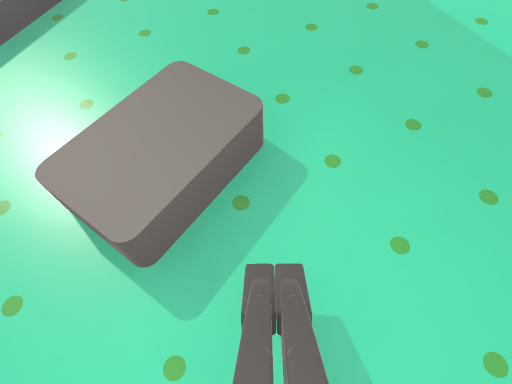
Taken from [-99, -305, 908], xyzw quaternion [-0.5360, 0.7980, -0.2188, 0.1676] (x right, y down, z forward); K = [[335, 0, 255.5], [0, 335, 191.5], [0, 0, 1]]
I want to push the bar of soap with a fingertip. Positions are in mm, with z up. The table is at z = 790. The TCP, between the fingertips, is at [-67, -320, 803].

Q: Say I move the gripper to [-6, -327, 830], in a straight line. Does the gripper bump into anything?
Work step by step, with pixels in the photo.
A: Path of the gripper's tip: [274, 273] to [223, 82]
Height above the table: 13 mm to 40 mm
Nothing is in the way.
Answer: No
